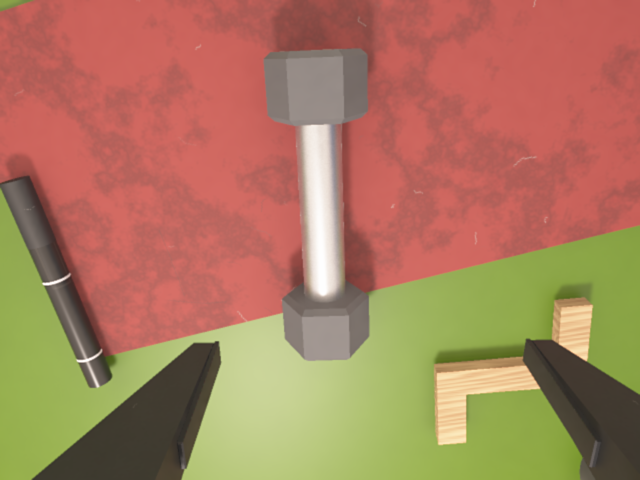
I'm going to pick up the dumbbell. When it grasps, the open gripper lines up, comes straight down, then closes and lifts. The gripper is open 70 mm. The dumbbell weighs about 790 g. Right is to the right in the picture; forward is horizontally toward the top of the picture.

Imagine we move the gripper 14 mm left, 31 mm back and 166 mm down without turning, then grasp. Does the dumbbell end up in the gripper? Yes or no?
Yes

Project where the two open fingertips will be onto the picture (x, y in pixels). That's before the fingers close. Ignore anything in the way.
(257, 231) and (382, 230)
